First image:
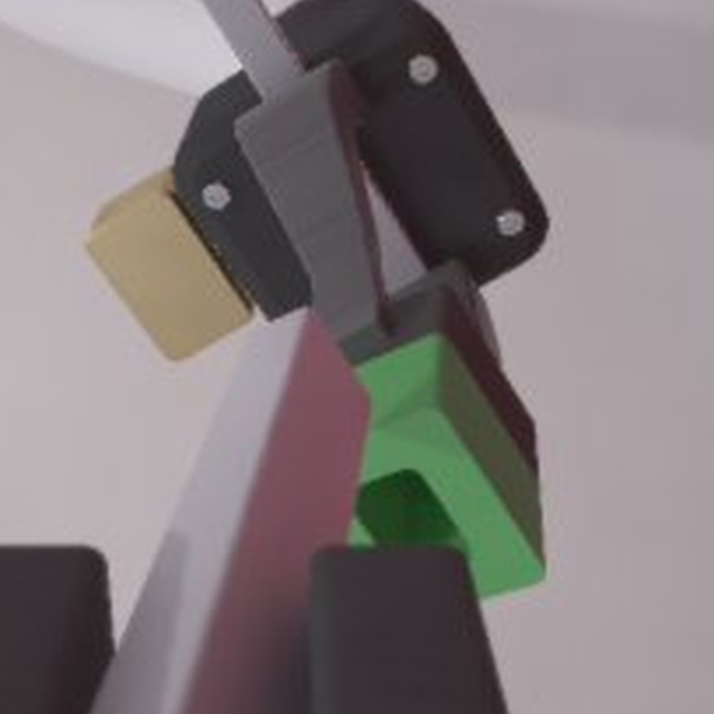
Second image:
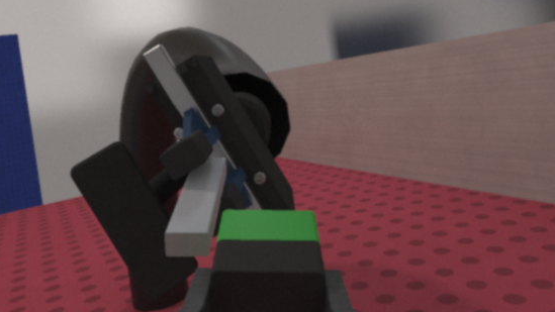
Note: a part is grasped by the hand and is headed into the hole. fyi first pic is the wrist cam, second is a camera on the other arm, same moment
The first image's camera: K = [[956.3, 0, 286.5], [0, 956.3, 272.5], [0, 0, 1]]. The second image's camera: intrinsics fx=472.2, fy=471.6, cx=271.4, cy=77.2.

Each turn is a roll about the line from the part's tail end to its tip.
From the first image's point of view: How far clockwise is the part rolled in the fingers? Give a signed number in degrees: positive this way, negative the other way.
-32
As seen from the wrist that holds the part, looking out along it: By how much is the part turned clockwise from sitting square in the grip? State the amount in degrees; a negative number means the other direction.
-32
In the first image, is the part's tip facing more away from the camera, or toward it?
Away
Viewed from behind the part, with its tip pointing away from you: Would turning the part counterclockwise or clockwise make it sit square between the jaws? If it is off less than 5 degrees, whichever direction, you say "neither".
Clockwise
